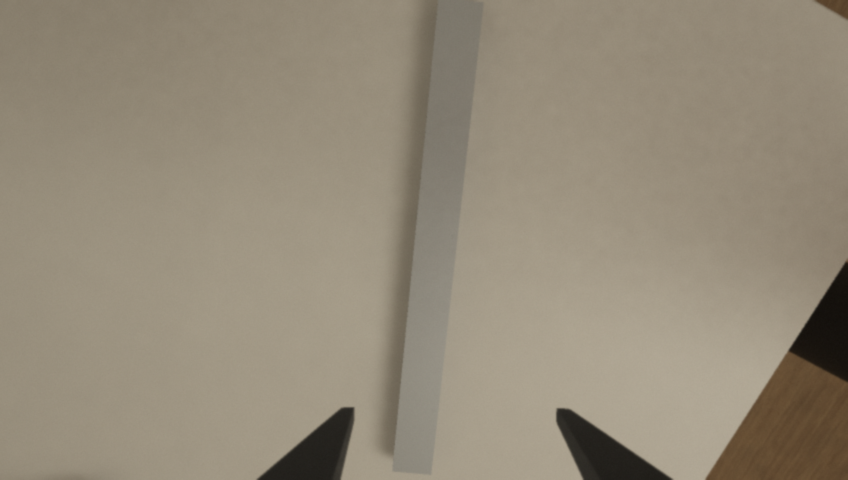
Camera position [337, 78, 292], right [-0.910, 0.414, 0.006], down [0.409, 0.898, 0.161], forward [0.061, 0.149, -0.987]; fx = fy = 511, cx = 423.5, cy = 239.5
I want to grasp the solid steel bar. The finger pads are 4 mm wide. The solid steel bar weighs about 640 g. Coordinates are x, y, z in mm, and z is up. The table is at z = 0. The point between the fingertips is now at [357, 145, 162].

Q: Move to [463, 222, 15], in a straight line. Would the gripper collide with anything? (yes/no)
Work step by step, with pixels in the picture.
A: Path of the gripper's tip: [455, 413] to [327, 470]
Height above the table: 162 mm to 15 mm
Nothing is in the way.
Answer: no
